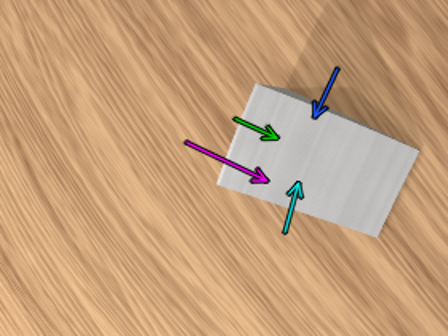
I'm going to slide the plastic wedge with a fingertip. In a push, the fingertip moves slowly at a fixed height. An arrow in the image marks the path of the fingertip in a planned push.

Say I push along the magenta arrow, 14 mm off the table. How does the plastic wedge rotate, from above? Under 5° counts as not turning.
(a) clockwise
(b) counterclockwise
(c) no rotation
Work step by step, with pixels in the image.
The push goes from [186, 142] to [266, 180].
In the image, it goes mostly right.
The center of mass is at [303, 154].
The push's line passes below the center of mass.
Pushing right, below the center of mass, turns it counterclockwise.
Answer: b
